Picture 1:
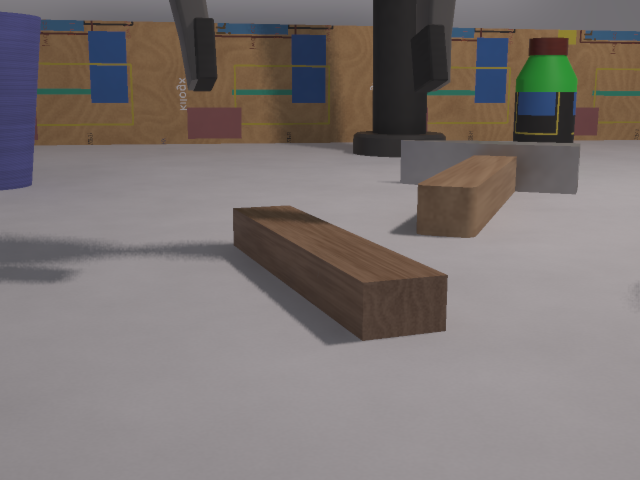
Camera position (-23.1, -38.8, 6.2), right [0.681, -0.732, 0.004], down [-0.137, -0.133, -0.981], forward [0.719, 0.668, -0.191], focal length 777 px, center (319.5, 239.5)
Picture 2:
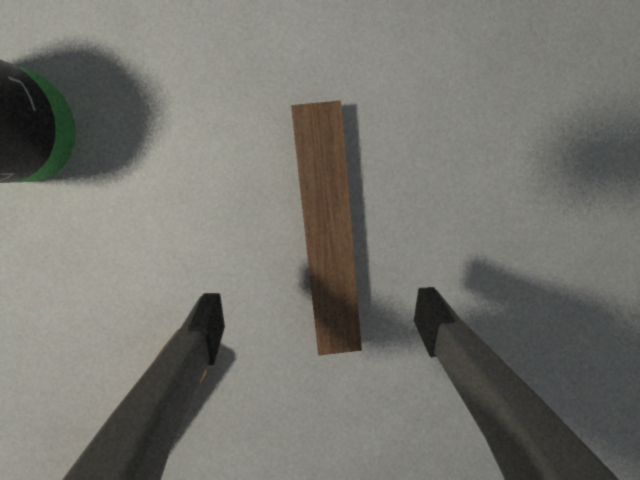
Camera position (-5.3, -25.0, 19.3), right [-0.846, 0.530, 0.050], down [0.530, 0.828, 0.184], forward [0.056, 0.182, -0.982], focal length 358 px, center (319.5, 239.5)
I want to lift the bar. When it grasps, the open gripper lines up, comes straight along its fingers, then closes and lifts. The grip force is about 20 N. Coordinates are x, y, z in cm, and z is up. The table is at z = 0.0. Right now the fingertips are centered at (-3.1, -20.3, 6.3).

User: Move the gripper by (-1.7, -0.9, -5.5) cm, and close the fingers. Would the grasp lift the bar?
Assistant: Yes.

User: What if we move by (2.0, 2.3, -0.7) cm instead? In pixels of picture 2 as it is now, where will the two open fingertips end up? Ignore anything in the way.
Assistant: (218, 372) and (395, 366)

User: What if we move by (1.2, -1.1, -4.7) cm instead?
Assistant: (211, 271) and (357, 267)
